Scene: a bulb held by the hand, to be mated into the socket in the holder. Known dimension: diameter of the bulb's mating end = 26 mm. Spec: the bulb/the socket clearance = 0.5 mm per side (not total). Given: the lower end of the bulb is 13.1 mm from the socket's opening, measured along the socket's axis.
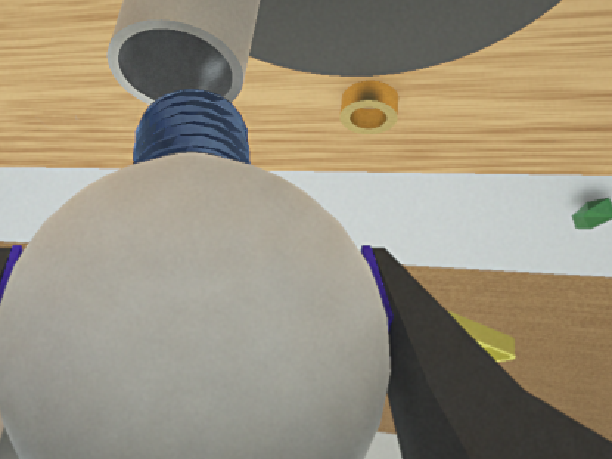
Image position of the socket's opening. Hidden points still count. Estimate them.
(174, 71)
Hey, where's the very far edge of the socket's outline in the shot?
(167, 105)
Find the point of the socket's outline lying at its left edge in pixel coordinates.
(118, 56)
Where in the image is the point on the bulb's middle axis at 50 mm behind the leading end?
(191, 297)
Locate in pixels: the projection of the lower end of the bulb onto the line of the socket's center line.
(163, 117)
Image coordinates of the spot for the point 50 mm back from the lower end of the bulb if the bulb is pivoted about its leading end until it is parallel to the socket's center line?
(142, 347)
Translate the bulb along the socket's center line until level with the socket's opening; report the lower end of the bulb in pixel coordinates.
(202, 90)
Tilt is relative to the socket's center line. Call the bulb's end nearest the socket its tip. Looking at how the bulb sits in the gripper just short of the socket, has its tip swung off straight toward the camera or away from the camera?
Its tip has swung 25° away from the camera.
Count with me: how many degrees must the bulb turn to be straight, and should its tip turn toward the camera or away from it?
25 degrees, toward the camera.
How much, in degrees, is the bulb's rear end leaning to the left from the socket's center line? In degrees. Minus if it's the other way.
-6
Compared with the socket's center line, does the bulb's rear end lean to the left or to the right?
Right
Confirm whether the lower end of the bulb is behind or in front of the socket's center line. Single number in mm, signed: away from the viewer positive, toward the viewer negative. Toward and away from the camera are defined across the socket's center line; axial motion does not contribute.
4.4
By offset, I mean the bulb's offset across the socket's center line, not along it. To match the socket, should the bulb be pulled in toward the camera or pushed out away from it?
Pulled in
